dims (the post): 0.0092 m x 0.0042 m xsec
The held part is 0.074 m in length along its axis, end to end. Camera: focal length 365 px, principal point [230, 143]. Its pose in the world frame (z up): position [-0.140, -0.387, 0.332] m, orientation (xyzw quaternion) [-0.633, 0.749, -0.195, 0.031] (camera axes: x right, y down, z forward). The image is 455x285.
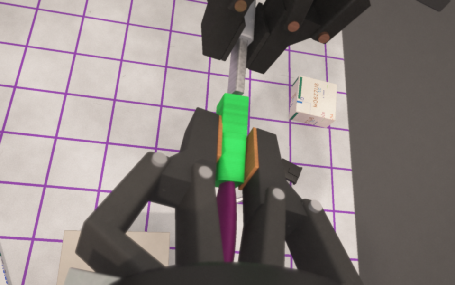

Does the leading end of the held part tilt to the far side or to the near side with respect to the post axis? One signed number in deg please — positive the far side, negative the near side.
-1
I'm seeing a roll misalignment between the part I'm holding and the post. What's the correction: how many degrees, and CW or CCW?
11° CW
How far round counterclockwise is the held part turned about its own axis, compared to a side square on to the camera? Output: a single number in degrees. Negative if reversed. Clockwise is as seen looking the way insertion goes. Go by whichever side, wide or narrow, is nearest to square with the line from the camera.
-13
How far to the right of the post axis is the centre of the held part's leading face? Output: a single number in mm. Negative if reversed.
-1
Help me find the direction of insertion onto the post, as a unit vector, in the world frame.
[0.96, -0.27, 0.04]
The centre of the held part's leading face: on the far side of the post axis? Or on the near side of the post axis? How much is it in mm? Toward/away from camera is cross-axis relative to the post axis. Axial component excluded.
far side, 1 mm
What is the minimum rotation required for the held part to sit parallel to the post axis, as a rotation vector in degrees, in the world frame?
[0, 1, -1]
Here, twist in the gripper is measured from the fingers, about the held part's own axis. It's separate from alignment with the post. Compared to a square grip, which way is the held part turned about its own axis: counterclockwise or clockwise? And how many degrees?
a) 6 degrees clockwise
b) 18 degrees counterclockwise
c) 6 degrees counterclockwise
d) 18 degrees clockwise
c
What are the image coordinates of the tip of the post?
[235, 95]
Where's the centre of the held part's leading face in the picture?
[232, 101]
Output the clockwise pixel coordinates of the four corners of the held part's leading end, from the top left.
[224, 92], [249, 96], [239, 109], [216, 106]
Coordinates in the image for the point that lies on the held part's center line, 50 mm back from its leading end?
[224, 223]
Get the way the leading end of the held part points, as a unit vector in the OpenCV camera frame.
[0.06, -0.96, 0.29]
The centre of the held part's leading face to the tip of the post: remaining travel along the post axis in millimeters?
3 mm
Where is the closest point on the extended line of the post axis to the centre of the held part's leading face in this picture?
[234, 101]
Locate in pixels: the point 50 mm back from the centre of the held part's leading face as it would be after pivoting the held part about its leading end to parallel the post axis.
[222, 223]
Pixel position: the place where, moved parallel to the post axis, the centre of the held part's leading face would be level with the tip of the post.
[232, 96]
